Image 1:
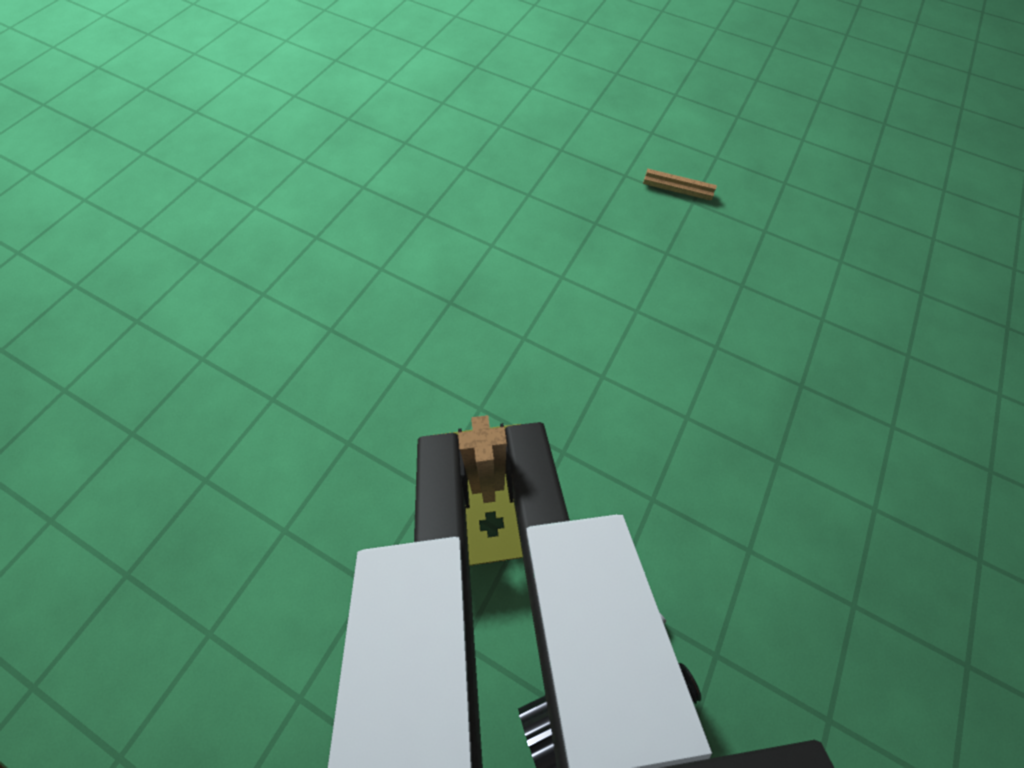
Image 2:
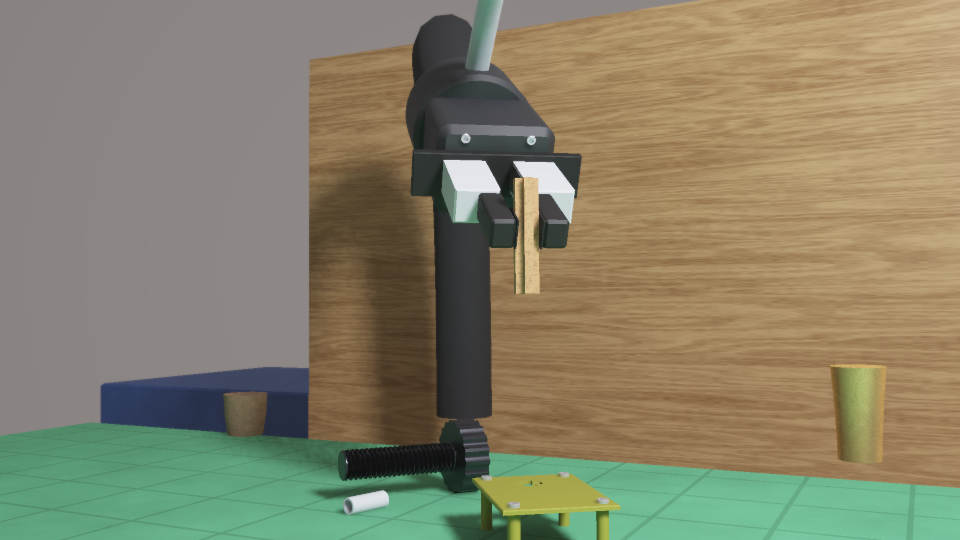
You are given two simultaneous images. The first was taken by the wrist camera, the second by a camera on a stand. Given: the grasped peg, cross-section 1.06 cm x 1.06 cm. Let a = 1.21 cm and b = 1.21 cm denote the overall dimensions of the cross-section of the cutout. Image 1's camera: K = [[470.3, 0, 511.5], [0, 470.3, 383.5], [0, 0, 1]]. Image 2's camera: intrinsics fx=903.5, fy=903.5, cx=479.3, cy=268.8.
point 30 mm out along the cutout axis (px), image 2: [527, 414]
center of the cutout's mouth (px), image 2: [528, 483]
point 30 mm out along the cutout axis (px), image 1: [490, 514]
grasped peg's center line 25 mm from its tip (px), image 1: [485, 466]
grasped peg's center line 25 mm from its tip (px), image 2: [526, 237]
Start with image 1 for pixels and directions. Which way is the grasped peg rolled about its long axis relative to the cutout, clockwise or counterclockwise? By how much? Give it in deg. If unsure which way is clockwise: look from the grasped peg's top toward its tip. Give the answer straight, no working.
0.3° clockwise
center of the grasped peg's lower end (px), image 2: [526, 293]
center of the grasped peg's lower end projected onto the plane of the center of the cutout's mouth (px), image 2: [528, 483]
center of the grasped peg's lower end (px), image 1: [487, 486]
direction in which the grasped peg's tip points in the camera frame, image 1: [-0.02, 0.41, 0.91]
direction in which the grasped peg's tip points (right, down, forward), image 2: [0.01, 1.00, -0.04]
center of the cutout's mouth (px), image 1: [491, 524]
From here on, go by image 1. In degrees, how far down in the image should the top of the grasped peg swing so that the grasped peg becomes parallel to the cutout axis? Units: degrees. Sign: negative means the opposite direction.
0.0
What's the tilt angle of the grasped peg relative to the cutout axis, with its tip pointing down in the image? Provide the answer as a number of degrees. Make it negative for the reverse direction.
0.0
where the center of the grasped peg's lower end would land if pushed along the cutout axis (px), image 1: [491, 522]
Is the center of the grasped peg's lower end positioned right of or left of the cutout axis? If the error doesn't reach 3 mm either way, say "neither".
neither
